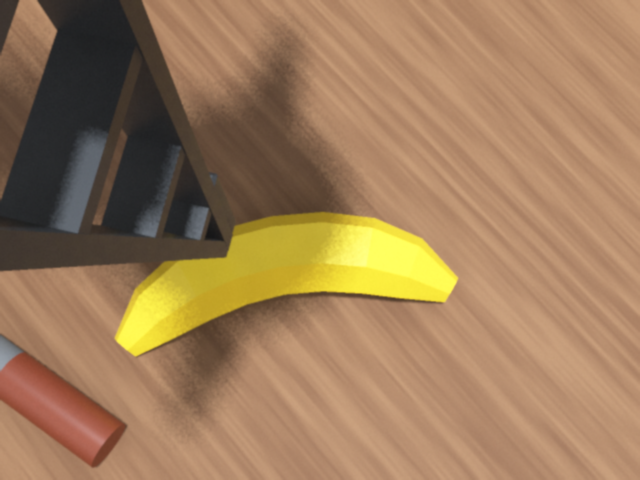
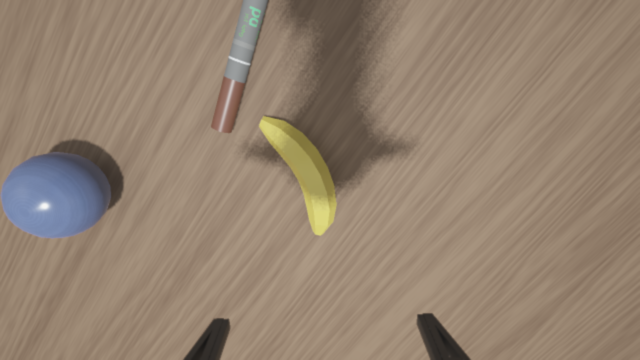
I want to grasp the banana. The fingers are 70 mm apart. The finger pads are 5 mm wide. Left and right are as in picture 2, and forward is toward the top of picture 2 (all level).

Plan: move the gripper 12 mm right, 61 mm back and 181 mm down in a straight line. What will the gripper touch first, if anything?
The table
